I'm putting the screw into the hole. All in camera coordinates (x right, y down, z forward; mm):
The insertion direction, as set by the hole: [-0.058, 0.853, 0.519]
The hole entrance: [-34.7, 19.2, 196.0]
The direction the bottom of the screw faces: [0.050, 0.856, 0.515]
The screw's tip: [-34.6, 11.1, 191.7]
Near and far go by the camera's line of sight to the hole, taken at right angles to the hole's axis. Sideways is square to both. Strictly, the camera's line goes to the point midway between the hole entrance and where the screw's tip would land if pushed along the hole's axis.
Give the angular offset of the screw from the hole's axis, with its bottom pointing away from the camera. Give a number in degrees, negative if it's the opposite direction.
-1

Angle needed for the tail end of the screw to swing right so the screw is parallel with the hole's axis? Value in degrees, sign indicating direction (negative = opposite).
6

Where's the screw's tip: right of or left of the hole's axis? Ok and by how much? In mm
0 mm

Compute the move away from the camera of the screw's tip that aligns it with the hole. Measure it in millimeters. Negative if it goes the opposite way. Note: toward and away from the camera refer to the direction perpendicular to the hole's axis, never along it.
-1
